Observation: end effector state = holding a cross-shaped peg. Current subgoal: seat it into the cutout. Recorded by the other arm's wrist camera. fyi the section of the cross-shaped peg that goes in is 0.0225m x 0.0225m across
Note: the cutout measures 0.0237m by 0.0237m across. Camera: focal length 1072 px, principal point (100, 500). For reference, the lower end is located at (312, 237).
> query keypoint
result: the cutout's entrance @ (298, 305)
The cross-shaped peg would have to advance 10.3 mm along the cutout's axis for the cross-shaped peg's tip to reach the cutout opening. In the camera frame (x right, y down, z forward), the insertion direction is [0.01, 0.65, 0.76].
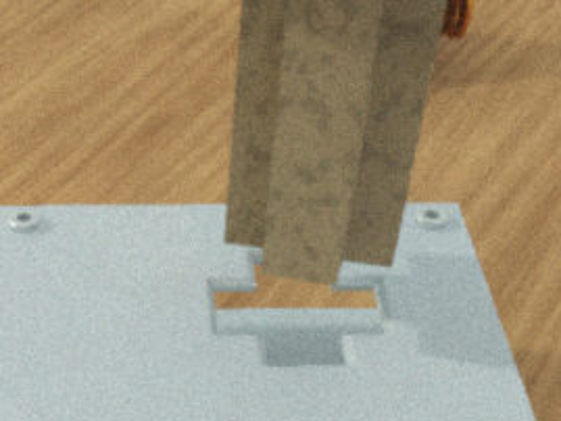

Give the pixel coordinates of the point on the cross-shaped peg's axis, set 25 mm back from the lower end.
(338, 51)
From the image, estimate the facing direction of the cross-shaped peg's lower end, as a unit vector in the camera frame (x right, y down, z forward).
[0.01, 0.72, 0.69]
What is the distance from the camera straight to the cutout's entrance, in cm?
15.8 cm
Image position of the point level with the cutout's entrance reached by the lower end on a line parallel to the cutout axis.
(302, 296)
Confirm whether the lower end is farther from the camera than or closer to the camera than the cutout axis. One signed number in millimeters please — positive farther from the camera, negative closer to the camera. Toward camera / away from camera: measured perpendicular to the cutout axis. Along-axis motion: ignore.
2
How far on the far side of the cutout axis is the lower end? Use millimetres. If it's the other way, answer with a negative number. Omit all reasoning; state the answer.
2
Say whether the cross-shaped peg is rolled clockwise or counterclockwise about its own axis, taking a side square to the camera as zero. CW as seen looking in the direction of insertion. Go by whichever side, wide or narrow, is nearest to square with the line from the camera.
clockwise
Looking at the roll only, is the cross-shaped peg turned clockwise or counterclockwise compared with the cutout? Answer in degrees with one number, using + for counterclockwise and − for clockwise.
-17
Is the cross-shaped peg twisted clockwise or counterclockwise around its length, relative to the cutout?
clockwise
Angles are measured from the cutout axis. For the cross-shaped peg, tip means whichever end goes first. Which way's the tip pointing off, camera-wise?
Toward the camera.
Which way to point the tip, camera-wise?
Away from the camera.
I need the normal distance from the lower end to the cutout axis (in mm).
2 mm
